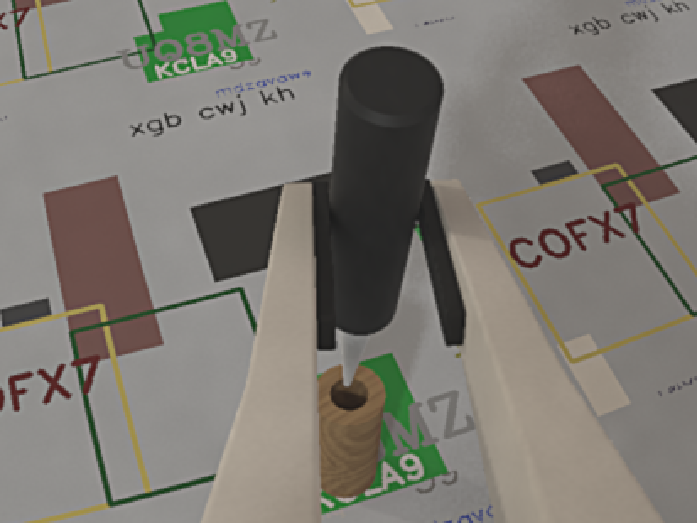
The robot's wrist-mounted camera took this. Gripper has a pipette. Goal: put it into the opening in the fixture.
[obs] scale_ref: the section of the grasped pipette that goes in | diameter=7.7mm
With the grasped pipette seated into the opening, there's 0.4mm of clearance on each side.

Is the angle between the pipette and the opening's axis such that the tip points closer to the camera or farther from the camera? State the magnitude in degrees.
Farther, 9°

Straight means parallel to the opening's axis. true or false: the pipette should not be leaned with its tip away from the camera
true

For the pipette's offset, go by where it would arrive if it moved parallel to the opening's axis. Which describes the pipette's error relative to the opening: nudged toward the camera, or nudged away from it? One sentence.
It's nudged toward the camera.

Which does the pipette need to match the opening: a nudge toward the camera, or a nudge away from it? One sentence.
It needs a nudge away from the camera.

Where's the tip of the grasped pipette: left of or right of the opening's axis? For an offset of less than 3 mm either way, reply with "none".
none

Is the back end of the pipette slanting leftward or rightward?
It slants rightward.

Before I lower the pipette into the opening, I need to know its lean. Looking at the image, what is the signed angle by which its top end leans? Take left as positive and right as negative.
-2°
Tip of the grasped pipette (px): x=347, y=383
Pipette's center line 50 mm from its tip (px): x=364, y=270
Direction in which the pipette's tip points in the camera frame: [-0.02, 0.60, 0.80]
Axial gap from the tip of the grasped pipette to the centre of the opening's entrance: 9.7 mm
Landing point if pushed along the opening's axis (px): x=345, y=405
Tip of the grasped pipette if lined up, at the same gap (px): x=350, y=371
